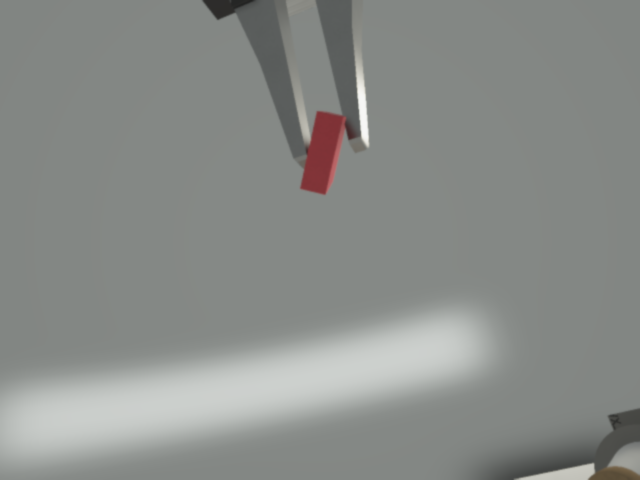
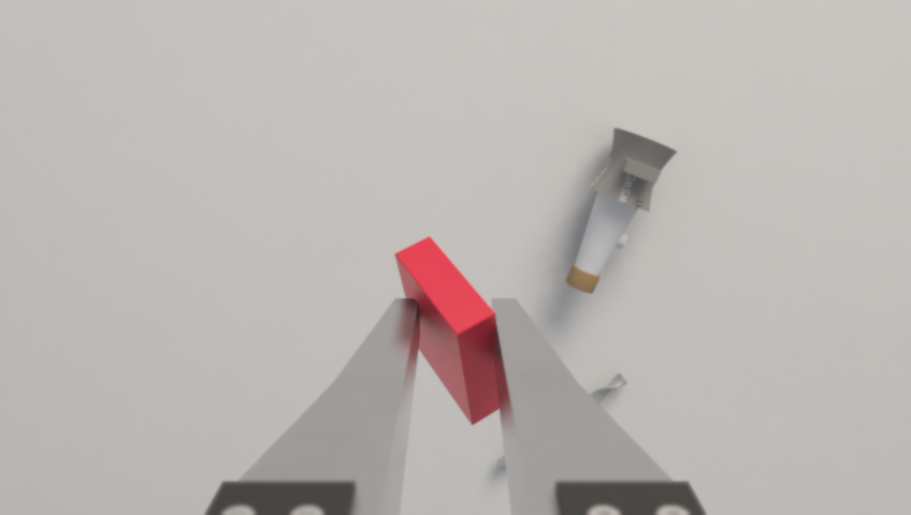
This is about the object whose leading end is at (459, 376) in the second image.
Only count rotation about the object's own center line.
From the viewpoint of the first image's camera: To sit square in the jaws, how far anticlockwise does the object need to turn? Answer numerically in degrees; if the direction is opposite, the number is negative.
31
